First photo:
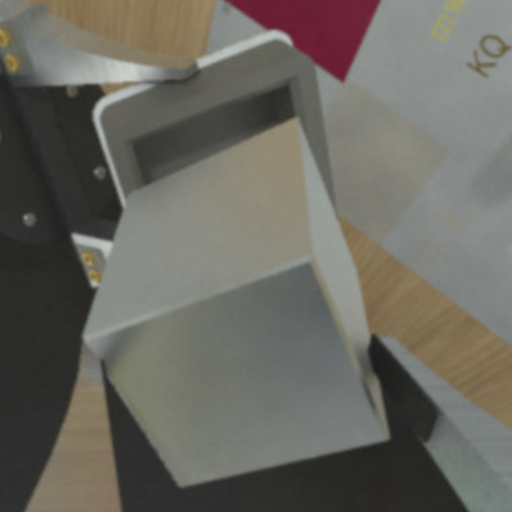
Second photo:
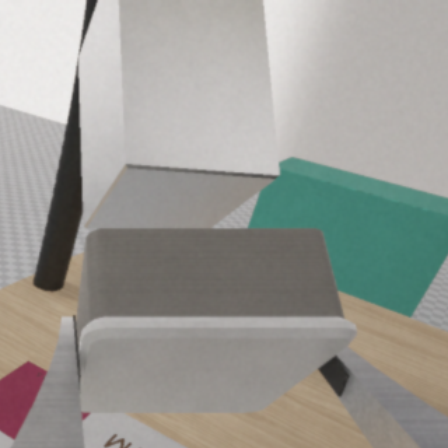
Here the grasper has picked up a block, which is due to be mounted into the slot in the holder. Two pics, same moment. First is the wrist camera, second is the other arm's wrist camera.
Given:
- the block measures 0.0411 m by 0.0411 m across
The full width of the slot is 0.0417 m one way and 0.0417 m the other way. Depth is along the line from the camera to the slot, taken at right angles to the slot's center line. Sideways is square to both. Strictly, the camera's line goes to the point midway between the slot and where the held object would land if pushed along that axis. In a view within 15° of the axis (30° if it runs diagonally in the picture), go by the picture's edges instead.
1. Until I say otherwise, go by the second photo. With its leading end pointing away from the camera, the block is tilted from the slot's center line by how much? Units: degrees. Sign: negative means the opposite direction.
15
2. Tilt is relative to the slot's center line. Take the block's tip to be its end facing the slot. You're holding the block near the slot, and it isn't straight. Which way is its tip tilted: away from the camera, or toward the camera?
away
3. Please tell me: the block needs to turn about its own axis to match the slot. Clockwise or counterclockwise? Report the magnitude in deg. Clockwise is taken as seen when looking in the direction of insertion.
clockwise, 10°
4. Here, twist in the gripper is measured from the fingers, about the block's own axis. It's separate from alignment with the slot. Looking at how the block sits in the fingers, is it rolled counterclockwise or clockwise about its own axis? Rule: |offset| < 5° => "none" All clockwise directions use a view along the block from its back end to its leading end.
counterclockwise
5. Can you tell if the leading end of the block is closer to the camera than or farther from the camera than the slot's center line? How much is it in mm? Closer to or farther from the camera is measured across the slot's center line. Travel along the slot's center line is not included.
closer, 2.4 mm
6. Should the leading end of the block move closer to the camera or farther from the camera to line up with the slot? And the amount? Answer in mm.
farther, 2.4 mm
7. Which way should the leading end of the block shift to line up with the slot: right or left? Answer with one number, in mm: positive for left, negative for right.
0.2
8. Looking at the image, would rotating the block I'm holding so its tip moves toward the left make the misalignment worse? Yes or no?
Yes
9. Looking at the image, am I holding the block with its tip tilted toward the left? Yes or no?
Yes
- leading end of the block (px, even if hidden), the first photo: (242, 230)
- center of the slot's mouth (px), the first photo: (228, 190)
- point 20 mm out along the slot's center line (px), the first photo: (247, 219)
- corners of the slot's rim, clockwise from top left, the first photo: (132, 146), (291, 85), (316, 231), (174, 280)
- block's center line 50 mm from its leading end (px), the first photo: (237, 354)
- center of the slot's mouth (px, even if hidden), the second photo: (179, 288)
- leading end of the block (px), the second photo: (171, 206)
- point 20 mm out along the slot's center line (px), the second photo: (172, 227)
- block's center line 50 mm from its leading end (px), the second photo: (162, 48)
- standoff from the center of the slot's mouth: 25.5 mm
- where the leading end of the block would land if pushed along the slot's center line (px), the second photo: (180, 283)
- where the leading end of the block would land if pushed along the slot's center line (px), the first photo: (219, 192)
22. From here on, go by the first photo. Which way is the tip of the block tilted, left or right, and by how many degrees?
Right, 14 degrees
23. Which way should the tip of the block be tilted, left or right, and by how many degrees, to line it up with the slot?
Left, 14 degrees
